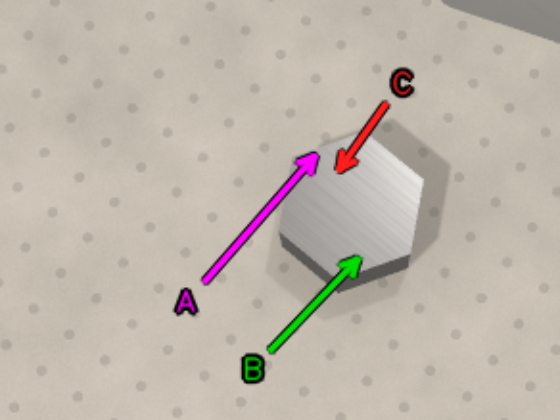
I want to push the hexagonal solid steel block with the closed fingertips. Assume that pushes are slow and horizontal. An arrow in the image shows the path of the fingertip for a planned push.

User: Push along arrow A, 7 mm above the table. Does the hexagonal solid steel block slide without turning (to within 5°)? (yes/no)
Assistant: no
